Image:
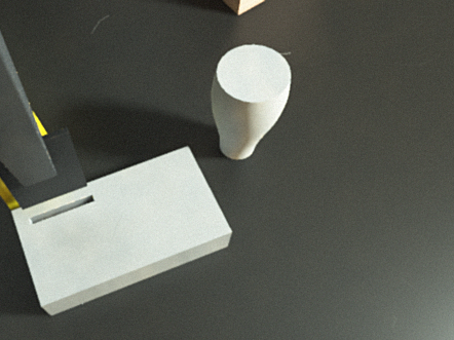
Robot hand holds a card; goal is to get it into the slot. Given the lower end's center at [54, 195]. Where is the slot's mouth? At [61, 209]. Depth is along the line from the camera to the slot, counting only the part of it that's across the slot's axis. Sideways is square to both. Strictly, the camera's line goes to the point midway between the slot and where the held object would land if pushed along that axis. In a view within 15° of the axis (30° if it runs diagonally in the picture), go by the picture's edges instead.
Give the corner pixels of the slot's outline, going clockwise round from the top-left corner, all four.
[29, 217], [91, 194], [94, 200], [31, 224]

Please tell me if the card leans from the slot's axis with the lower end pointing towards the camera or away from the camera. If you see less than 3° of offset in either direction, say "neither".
neither

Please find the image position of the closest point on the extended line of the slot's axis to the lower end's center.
[54, 195]

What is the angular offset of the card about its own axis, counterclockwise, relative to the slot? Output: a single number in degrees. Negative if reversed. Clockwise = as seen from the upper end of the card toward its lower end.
0.0

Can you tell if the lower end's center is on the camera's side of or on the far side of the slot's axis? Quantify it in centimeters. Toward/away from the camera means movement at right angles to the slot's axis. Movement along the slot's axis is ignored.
Camera's side, 0.02 cm

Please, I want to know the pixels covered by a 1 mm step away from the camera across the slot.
2.4

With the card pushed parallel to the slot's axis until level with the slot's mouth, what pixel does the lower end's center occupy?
[61, 209]

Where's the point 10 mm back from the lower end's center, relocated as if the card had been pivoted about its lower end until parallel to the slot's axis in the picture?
[47, 181]

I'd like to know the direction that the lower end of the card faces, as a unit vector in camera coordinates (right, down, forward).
[0.05, 0.36, 0.93]

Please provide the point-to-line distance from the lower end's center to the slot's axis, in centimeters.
0.03 cm
